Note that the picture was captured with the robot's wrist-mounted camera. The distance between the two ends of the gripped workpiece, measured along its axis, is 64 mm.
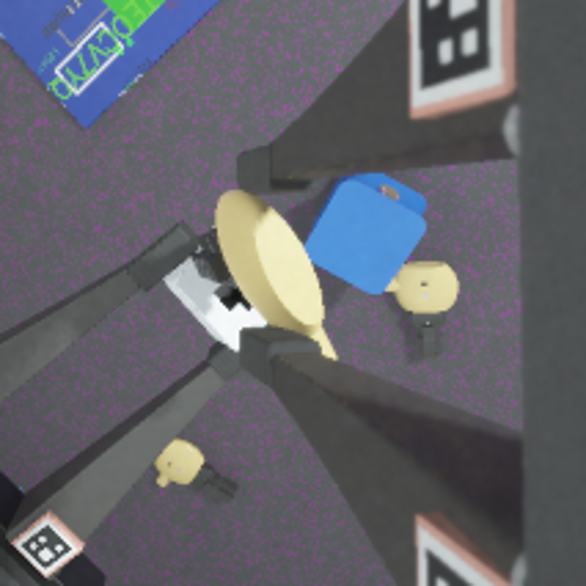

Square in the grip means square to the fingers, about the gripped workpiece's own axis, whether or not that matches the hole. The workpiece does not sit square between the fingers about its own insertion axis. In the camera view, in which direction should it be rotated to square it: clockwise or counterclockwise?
Clockwise

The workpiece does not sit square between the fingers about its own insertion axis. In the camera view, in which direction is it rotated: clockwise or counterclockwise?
Counterclockwise

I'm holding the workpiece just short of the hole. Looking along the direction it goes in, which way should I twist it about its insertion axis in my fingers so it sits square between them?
Clockwise

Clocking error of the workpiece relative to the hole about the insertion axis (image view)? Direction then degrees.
CW 14 deg

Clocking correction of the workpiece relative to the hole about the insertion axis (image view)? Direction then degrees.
CCW 14 deg

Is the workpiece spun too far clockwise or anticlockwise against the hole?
clockwise

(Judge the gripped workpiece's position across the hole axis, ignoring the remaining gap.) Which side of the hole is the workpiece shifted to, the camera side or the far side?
The camera side, 9.9 mm.

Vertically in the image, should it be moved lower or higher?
Lower

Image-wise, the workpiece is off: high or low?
High
